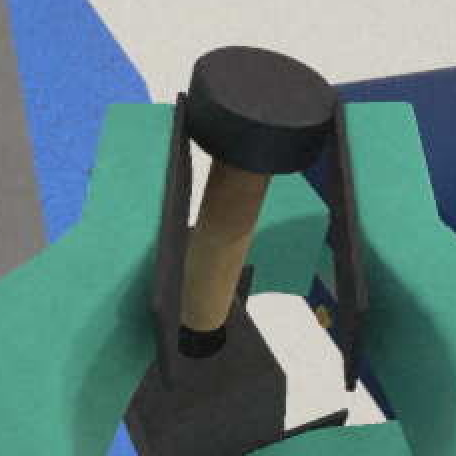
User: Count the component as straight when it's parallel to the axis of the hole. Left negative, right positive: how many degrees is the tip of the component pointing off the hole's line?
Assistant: -15°
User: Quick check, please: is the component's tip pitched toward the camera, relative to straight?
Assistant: Yes
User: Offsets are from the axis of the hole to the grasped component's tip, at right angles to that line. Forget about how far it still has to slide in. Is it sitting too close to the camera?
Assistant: No
